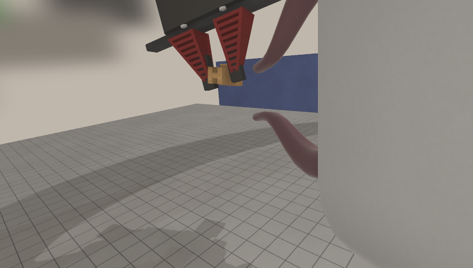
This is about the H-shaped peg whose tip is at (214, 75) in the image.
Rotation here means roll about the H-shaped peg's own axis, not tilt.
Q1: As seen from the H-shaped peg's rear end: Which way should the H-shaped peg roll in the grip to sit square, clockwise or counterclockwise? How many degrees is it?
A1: clockwise, 18°
